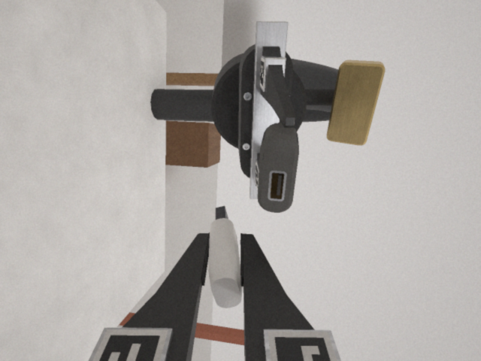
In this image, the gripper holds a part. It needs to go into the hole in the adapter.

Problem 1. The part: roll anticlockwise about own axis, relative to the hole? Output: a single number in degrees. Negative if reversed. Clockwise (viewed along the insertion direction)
13
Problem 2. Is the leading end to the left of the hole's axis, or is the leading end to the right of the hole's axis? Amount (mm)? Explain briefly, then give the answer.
Leading end at (223, 217), hole at (277, 186)
Gap along the axis ≈ 0.6 mm
Pushed straight in, it lands at (223, 216)
Its miss has a component of 45.0 px to the left
Scale that way ≈ 2.26 px/mm
Offset = 45.0 / 2.26 = 19.9 mm
So: Left, 19.9 mm
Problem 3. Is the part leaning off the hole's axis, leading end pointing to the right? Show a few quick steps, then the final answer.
Leading end at (223, 217)
30 mm back along its center line: (225, 263)
If it were straight, that would be at (205, 266)
The difference has a component of 18.6 px to the right
At about 2.74 px/mm, that's 18.6 / 2.74 = 6.8 mm
Its back end leans asin(6.8 / 30) = 13° that way, so its leading end points to the left
So: No
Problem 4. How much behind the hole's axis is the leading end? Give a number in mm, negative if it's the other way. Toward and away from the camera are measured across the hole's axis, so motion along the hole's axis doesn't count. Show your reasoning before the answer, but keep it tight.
Leading end at (223, 217), hole at (277, 186)
Gap along the axis ≈ 0.6 mm
Pushed straight in, it lands at (223, 216)
Its miss has a component of 41.7 px away from the viewer
Scale that way ≈ 1.87 px/mm
Offset = 41.7 / 1.87 = 22.3 mm
So: 22.3
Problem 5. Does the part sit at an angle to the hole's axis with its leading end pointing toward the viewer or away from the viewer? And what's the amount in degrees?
Away, 5 deg
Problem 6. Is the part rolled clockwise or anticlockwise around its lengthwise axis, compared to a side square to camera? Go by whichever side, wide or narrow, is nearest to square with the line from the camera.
Anticlockwise
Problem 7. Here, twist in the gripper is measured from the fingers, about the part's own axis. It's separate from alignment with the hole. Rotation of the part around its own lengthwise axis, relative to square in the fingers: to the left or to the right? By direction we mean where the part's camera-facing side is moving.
Left
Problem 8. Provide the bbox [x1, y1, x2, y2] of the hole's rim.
[269, 172, 284, 199]
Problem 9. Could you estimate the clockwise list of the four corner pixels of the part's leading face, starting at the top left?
(215, 207), (224, 205), (230, 226), (221, 228)
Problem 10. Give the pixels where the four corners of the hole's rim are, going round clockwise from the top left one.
(271, 172), (284, 173), (281, 199), (269, 198)
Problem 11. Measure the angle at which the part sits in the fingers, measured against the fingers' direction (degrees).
4 deg
